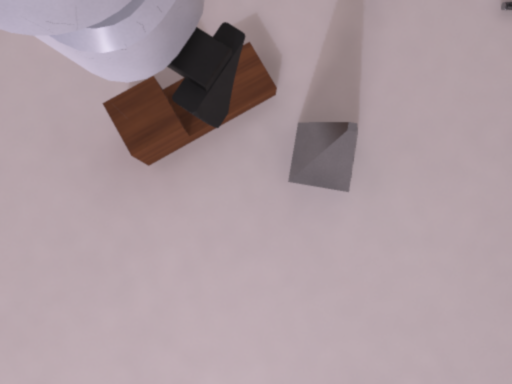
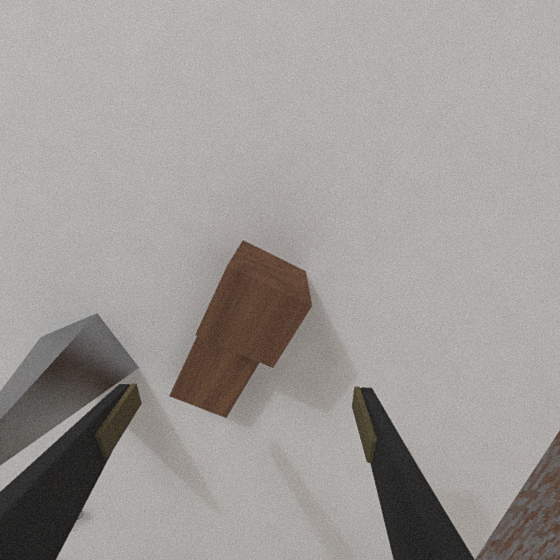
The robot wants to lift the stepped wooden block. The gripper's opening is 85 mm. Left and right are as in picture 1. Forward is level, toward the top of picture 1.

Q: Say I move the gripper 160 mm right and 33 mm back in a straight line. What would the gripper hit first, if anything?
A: The solid steel pyramid
